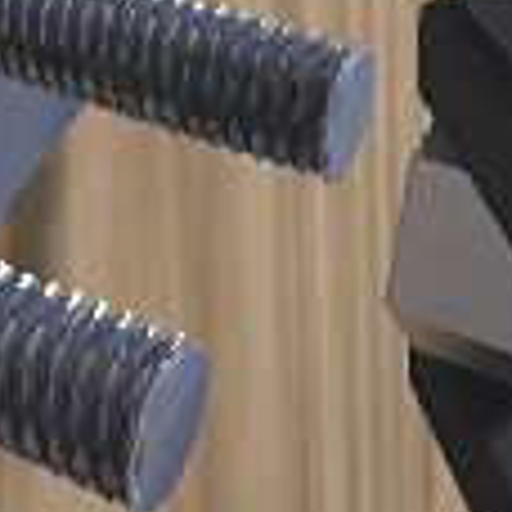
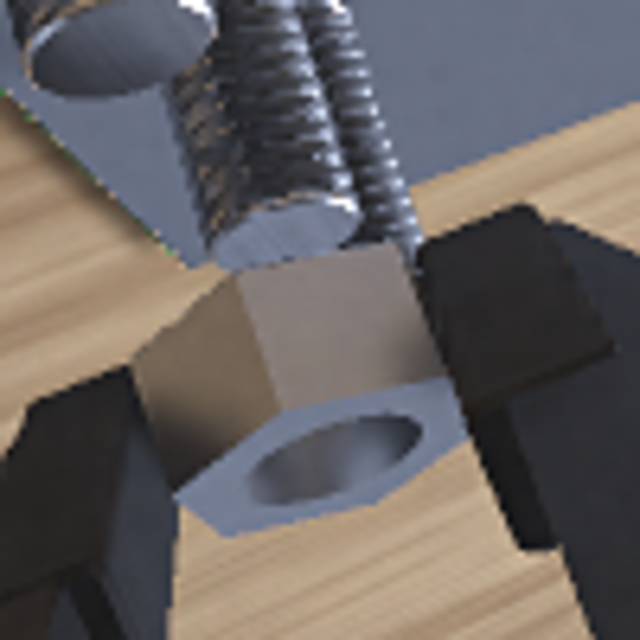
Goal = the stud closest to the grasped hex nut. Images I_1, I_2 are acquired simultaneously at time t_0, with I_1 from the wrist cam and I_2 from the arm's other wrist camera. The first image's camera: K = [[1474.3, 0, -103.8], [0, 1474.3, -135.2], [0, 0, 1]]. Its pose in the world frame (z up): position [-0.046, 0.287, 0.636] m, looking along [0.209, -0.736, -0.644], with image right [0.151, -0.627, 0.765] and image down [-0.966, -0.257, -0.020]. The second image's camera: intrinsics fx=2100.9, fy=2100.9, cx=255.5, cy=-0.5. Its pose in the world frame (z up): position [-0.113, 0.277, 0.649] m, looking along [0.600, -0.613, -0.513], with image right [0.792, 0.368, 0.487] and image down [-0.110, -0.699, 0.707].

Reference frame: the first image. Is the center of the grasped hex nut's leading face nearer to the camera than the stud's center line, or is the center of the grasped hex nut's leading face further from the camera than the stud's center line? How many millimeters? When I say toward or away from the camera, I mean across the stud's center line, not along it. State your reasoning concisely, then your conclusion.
The first image: leading end at (435, 207), stud at (353, 116)
The second image: leading end at (284, 324), stud at (285, 239)
Let g be the gap along the axis, d the offset away from the first image's camera, and s the offset downward in the first image
s ≈ 4.0 mm
In the first image it looks 6.2 mm out along the axis: 0.98 g + 0.22 d = 6.2
In the second image it looks -1.4 mm across the axis (right is positive): -0.55 d - 0.83 s = -1.4
Solving: g = 7.1 mm, d = -3.5 mm
Answer: 3.5 mm nearer
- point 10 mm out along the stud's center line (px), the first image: (507, 162)
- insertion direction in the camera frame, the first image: [-0.82, -0.21, 0.53]
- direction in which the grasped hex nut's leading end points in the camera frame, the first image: [-0.79, -0.17, 0.59]
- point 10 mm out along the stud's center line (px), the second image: (330, 392)
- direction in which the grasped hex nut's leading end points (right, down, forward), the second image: [-0.30, -0.79, 0.54]
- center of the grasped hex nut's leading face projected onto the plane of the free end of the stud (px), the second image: (251, 213)
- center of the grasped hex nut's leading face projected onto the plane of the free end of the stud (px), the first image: (325, 171)
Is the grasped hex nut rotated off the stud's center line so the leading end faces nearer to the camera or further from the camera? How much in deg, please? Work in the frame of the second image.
3° further
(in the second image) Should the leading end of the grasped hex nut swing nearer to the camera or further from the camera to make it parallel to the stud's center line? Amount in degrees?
3° nearer
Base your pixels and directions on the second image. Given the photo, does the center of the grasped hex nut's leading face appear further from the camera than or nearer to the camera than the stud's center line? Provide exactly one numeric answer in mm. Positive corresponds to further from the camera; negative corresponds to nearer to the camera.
-5.1
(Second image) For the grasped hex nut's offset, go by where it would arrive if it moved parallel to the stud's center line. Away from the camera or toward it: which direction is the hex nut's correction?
Away from the camera.
